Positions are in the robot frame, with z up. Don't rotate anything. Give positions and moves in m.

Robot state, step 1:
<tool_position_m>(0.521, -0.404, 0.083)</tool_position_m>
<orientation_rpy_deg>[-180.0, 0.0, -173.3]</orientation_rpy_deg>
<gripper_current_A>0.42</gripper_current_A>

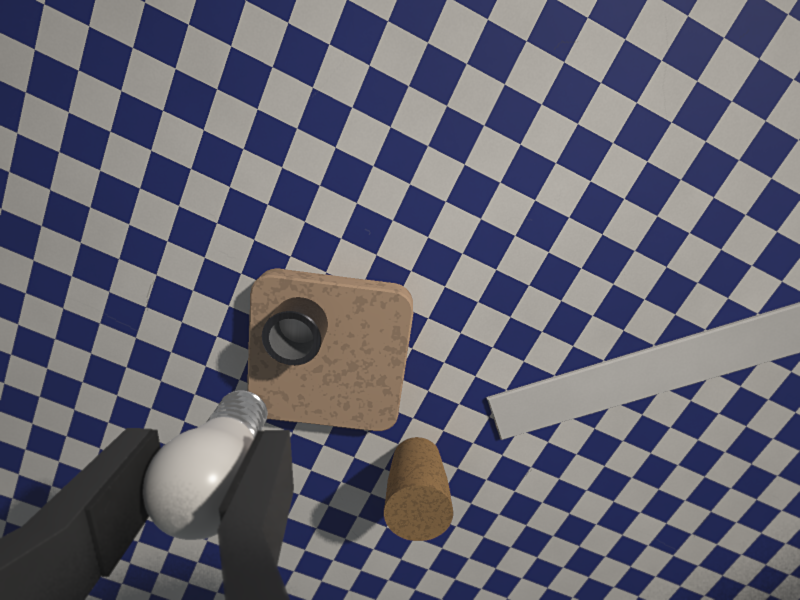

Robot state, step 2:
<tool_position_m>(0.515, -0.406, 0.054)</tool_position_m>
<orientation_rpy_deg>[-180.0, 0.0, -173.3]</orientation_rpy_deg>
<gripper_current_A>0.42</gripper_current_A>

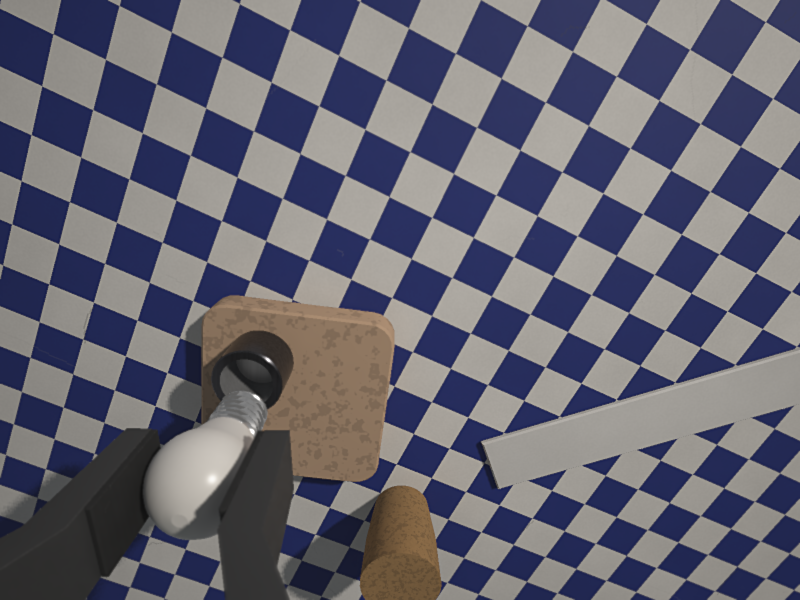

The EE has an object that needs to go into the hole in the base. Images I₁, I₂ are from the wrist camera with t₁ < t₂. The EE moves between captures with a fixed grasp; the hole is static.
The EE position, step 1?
(0.521, -0.404, 0.083)
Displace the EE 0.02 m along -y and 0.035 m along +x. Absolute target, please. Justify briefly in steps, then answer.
Now at (0.515, -0.406, 0.054)
Move by (0.035, -0.020, 0.000)
x: 0.515 + 0.035 = 0.550
y: -0.406 - 0.020 = -0.426
z: 0.054 + 0.000 = 0.054
=> (0.550, -0.426, 0.054)
